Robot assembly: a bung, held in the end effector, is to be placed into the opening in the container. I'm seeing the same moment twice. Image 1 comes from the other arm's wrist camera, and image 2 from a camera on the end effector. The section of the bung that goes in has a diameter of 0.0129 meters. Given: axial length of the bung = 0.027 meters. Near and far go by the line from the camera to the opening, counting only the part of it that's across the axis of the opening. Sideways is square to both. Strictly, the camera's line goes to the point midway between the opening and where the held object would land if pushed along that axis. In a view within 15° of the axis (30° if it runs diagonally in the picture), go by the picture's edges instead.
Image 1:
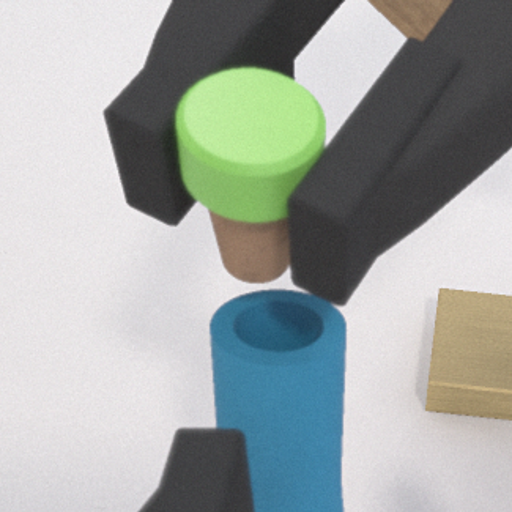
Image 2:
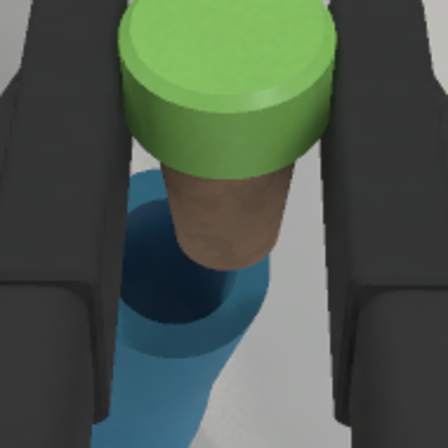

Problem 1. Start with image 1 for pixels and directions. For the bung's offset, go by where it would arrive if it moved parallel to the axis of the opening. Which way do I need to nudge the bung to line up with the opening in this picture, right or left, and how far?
Right, 3.1 mm
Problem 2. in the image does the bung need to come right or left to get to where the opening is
right
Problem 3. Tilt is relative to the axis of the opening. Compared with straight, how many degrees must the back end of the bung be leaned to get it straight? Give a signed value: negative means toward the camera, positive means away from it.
+20°
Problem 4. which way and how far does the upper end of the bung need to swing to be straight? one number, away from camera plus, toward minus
+20°
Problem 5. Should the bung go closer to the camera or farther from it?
Closer
